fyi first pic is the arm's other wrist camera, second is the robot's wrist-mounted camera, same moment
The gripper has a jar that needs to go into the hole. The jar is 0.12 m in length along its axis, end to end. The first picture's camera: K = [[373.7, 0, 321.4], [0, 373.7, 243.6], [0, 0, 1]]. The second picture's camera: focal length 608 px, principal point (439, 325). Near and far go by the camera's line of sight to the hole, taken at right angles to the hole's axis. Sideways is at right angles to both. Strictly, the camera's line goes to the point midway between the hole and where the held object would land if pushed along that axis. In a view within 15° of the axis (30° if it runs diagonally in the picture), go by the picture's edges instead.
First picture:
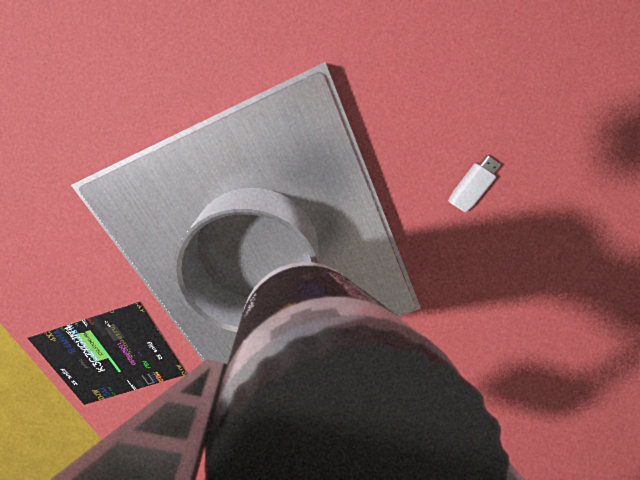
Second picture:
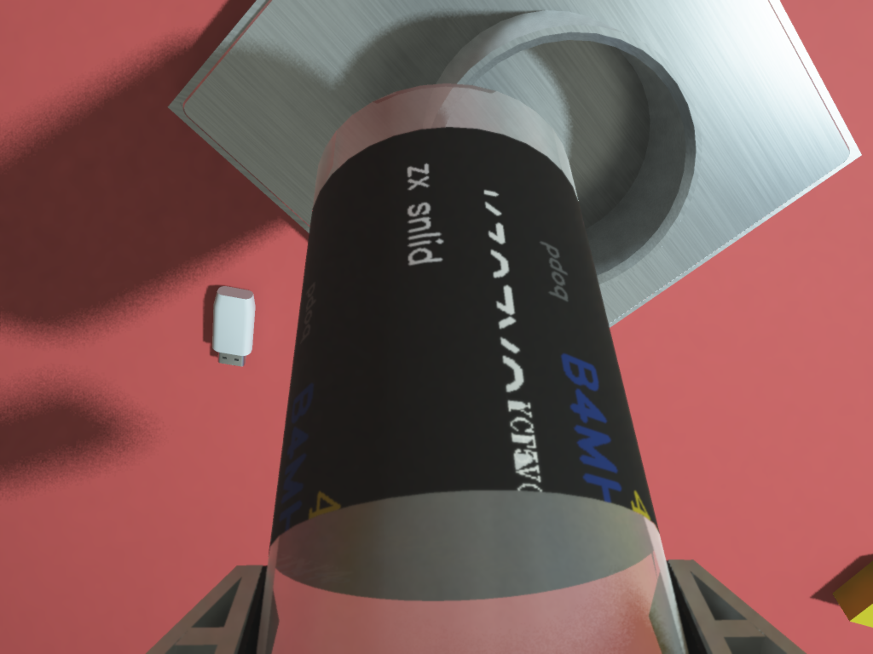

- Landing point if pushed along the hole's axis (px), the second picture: (441, 165)
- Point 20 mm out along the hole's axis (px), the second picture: (575, 205)
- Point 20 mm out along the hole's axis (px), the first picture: (241, 298)
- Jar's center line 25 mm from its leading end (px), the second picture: (447, 269)
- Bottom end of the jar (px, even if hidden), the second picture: (443, 191)
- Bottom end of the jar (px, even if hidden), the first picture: (304, 321)
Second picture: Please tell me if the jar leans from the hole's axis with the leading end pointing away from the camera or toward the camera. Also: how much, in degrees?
20.8° toward
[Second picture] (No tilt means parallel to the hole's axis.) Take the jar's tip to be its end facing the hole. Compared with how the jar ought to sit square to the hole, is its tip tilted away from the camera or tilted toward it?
Toward it
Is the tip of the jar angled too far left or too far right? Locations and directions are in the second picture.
Too far right
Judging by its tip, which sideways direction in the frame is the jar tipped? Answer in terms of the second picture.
Right
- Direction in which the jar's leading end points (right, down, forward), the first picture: [-0.14, -0.06, 0.99]
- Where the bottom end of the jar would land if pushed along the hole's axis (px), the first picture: (304, 299)
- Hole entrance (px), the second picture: (560, 178)
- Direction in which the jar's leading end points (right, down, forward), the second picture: [-0.03, -0.81, 0.58]
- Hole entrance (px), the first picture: (247, 277)
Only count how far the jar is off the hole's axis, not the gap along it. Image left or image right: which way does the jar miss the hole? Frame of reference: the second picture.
Image left
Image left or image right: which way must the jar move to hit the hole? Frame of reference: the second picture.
Image right
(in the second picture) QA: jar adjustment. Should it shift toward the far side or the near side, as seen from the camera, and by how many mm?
Far side, 15.2 mm
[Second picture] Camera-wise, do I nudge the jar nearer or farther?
farther
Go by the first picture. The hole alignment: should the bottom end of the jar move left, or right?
Left
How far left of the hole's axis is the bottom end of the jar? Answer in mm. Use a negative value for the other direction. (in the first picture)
-31.8
